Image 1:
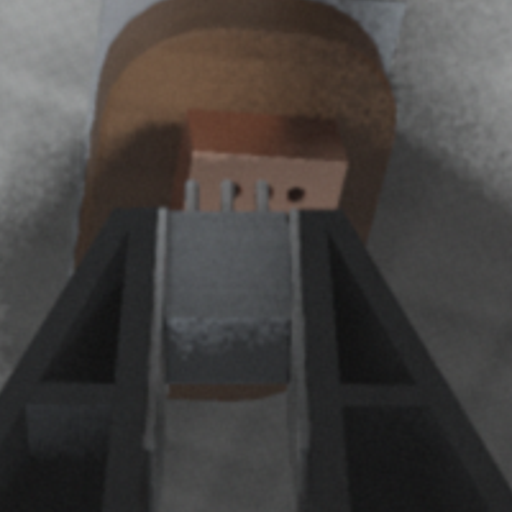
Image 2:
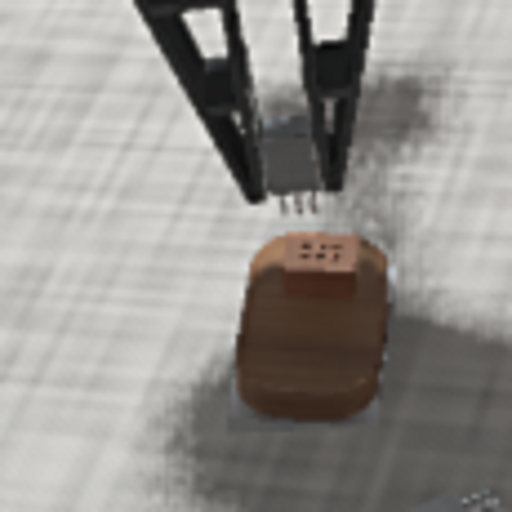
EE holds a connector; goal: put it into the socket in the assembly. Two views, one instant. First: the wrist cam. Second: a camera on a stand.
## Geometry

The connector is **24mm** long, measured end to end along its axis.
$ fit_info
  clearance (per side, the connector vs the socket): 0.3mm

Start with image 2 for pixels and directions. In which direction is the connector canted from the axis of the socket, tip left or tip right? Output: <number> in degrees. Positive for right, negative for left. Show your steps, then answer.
Tip at (299, 208)
20 mm back along its center line: (288, 139)
If it were straight, that would be at (297, 139)
The difference has a component of 9.2 px left
At about 4.36 px/mm, that's 9.2 / 4.36 = 2.1 mm
Its tail end leans asin(2.1 / 20) = 6° that way, so its tip points right
=> 6
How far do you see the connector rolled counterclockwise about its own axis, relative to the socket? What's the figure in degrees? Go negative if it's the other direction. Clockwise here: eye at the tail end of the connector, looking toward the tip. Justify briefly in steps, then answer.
Across its tip, its midline runs from (282, 210) to (316, 206)
Matched to the socket, that would run from (282, 209) to (316, 208)
So it's rolled about 9° counterclockwise
=> 9
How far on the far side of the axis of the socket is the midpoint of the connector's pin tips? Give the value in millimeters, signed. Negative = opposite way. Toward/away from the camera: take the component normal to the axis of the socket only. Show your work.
Image 2: tip at (299, 208), socket at (320, 251)
Image 1: tip at (227, 199), socket at (260, 206)
Let g be the gap along the axis, d the offset away from image 2's camera, and s the offset to the right in image 2
s ≈ -4.7 mm
In image 2 it looks 9.7 mm out along the axis: 0.77 g + 0.64 d = 9.7
In image 1 it looks -1.5 mm out along the axis: 0.61 g - 0.77 d + 0.17 s = -1.5
Solving: g = 7.1 mm, d = 6.6 mm
=> 6.6
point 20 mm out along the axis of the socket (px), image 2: (318, 182)
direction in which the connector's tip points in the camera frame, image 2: [0.13, 0.89, 0.43]
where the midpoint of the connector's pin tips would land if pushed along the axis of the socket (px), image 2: (299, 233)
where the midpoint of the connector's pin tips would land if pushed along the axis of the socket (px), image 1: (219, 158)
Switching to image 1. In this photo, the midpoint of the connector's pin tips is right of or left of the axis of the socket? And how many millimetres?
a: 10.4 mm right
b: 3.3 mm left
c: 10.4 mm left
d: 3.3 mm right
b
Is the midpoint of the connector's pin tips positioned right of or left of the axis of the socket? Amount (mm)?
3.3 mm left
